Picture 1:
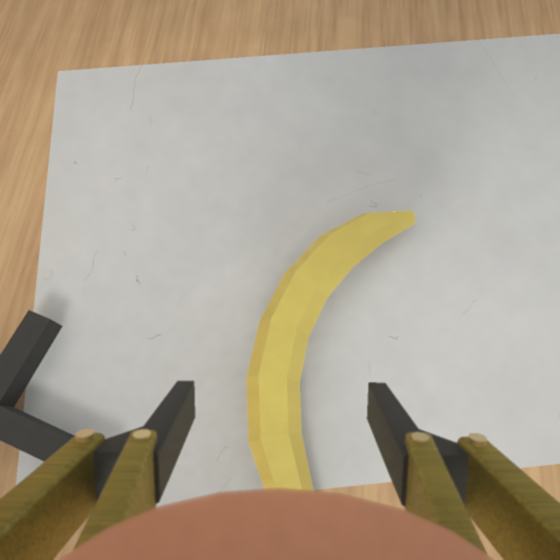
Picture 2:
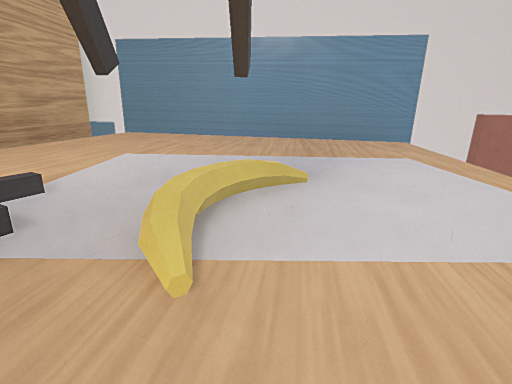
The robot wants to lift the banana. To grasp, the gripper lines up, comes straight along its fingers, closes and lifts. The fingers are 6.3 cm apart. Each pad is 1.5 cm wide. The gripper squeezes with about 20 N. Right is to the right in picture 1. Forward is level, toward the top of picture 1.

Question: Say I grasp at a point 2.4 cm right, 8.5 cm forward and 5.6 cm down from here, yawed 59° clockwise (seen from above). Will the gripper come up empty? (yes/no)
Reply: yes
